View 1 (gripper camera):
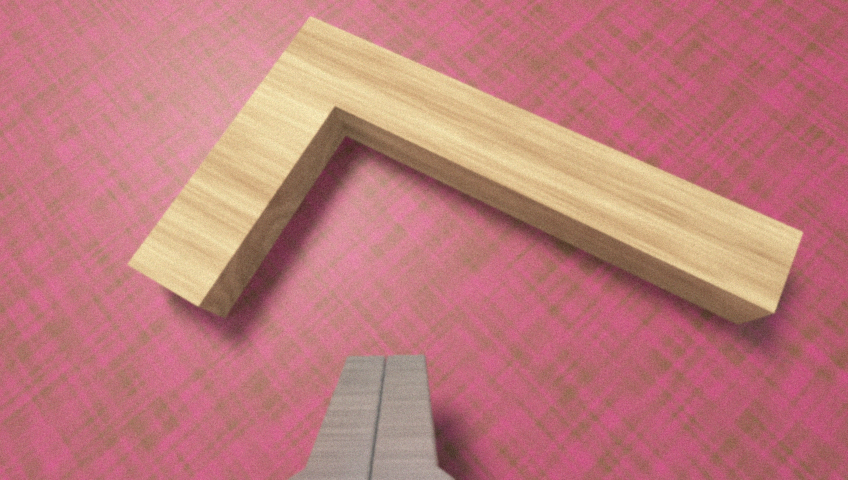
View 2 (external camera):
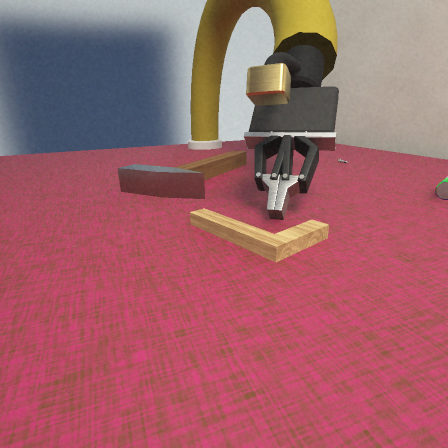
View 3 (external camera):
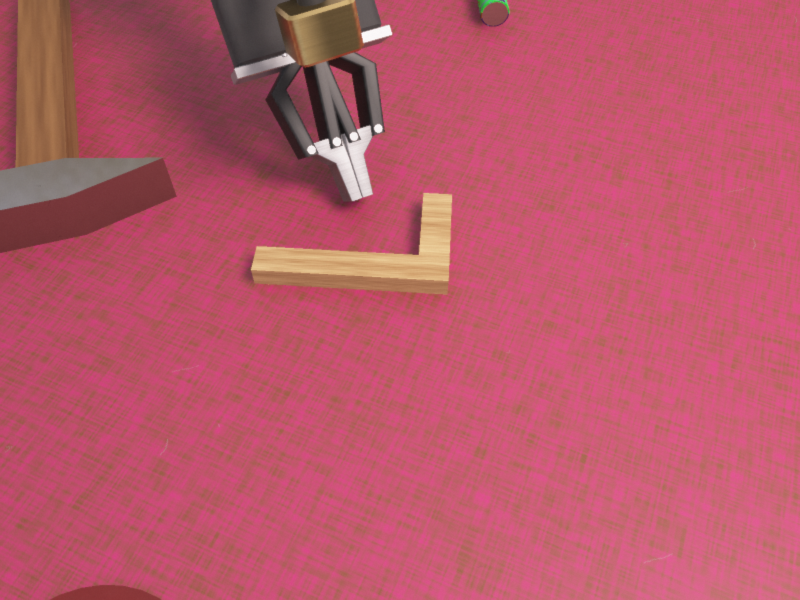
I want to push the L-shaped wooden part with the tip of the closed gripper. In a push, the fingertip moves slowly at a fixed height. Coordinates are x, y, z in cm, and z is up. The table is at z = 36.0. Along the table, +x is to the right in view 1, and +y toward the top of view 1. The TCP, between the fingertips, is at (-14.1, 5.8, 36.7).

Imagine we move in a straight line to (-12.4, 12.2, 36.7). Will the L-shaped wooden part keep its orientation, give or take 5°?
No
